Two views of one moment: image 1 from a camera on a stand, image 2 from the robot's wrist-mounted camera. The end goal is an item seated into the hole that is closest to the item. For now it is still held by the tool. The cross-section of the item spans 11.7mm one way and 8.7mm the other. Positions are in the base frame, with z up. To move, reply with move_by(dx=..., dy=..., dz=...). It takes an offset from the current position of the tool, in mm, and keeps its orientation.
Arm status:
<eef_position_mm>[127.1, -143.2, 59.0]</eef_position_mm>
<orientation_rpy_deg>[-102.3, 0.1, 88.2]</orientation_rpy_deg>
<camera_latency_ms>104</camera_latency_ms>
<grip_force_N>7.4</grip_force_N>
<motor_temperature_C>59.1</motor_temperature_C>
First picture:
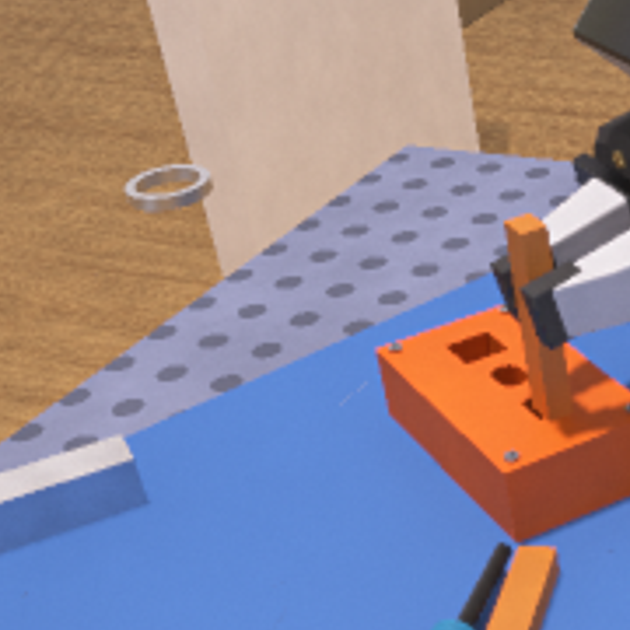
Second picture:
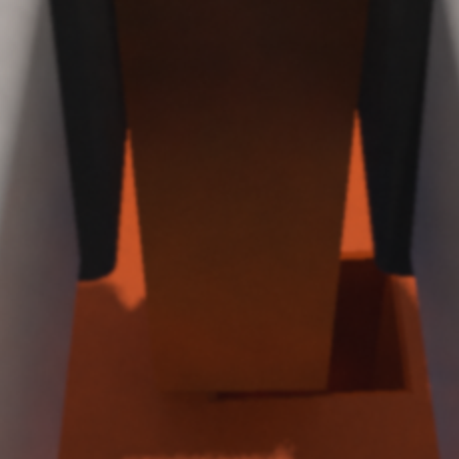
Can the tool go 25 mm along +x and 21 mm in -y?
move_by(dx=25.0, dy=-21.0, dz=0.0)
